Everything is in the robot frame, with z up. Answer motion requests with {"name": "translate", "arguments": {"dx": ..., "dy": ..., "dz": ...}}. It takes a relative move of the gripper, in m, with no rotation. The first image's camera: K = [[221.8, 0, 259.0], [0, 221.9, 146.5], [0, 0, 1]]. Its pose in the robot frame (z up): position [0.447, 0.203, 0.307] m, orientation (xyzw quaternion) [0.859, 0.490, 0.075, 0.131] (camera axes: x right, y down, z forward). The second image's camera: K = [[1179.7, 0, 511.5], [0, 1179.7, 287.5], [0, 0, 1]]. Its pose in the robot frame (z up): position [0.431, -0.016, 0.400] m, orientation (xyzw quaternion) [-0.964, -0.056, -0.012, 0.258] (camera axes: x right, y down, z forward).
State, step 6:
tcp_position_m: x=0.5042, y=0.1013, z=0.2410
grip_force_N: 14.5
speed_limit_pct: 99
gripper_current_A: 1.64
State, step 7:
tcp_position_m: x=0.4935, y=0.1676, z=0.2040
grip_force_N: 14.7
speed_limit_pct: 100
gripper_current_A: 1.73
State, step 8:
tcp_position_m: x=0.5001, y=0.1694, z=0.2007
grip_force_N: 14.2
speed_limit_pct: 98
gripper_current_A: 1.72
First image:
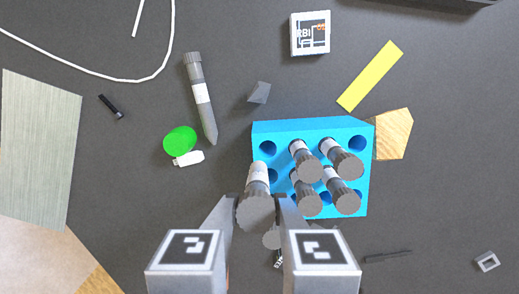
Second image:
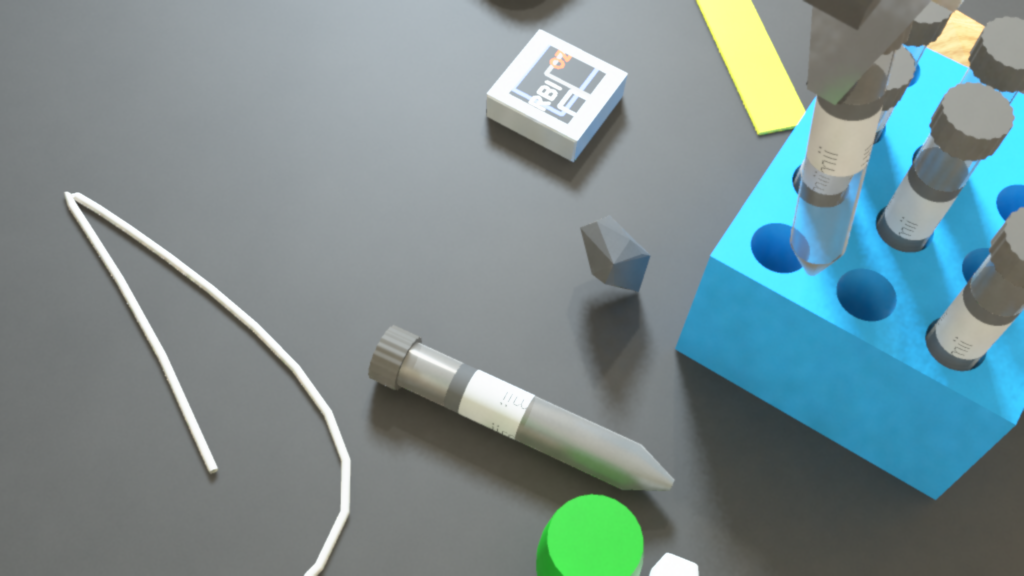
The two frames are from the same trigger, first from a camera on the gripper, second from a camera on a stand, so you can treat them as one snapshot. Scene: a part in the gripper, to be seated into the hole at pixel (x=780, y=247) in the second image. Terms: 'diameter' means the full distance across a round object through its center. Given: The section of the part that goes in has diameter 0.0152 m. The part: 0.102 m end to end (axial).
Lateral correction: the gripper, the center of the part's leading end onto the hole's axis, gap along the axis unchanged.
{"name": "translate", "arguments": {"dx": -0.0062, "dy": 0.0135, "dz": 0.0000}}
